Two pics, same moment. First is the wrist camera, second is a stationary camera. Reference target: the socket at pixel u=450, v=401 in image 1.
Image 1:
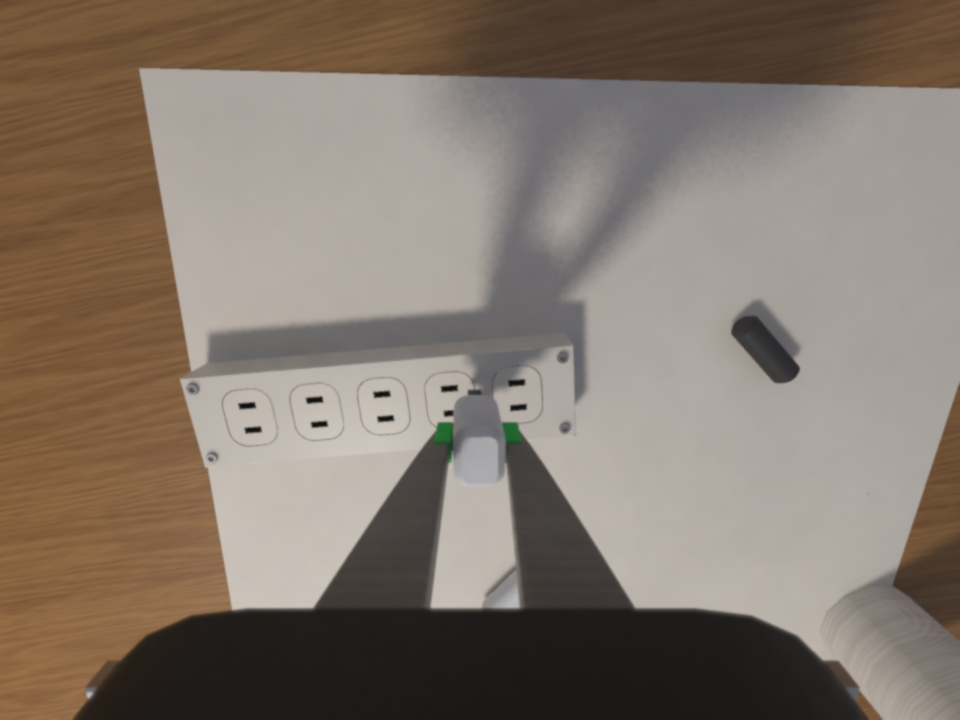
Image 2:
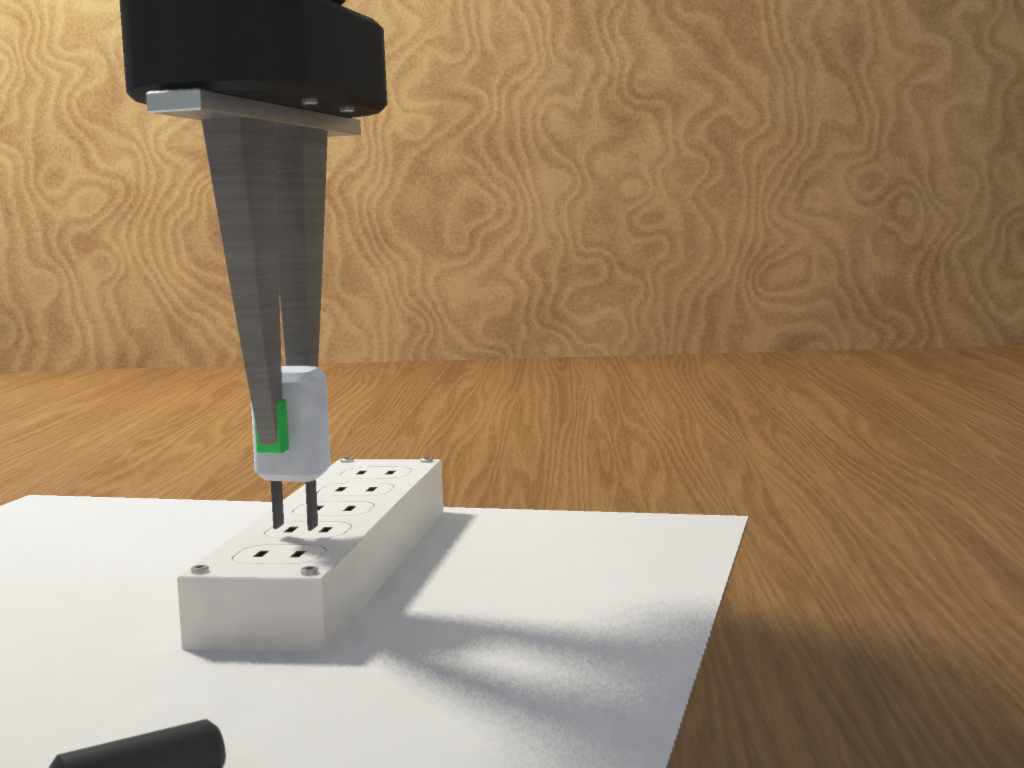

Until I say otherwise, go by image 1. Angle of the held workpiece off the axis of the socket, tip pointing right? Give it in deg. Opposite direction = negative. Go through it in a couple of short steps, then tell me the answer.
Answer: Tip at (474, 403)
50 mm back along its center line: (478, 453)
If it were straight, that would be at (475, 455)
The difference has a component of 3.5 px right
At about 2.7 px/mm, that's 3.5 / 2.7 = 1.3 mm
Its back end leans asin(1.3 / 50) = 1° that way, so its tip points left
Answer: -1
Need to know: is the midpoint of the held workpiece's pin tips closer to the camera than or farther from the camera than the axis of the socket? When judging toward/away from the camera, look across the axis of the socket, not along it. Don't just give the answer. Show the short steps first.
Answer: Image 1: tip at (474, 403), socket at (450, 401)
Image 2: tip at (295, 527), socket at (308, 529)
Let g be the gap along the axis, d the offset away from image 1's camera, and s the offset to the right in image 1
s ≈ 11.3 mm
In image 1 it looks 0.0 mm out along the axis: 0.38 g + 0.92 d - 0.06 s = 0.0
In image 2 it looks 0.9 mm out along the axis: 0.97 g + 0.1 d - 0.22 s = 0.9
Solving: g = 3.6 mm, d = -0.7 mm
Answer: Closer
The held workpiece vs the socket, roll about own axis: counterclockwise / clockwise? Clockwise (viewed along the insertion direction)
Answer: Clockwise
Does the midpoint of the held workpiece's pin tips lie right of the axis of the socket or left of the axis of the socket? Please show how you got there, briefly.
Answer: Tip at (474, 403), socket at (450, 401)
Gap along the axis ≈ 3.5 mm
Pushed straight in, it lands at (474, 400)
Its miss has a component of 23.5 px right
Scale that way ≈ 2.08 px/mm
Offset = 23.5 / 2.08 = 11.3 mm
Answer: Right
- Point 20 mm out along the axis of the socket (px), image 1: (448, 418)
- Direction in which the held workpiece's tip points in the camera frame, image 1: [-0.05, -0.27, 0.96]
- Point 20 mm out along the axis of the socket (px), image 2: (305, 474)
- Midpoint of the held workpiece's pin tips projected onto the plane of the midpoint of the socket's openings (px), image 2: (296, 537)
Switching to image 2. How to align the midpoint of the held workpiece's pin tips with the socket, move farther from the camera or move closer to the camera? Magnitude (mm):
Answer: Farther, 10.4 mm
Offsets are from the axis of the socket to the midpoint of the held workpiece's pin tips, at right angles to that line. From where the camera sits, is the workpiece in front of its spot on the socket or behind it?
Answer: in front
